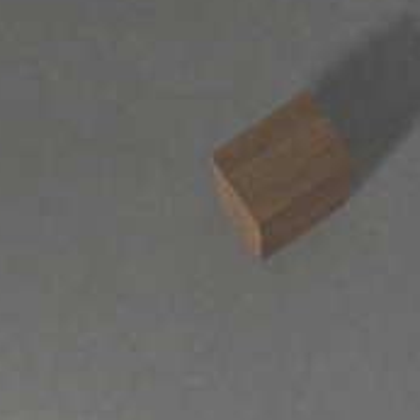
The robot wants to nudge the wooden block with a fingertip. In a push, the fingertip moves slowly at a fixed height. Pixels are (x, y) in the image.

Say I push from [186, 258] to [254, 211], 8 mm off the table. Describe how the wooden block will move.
It slides along with almost no turn.
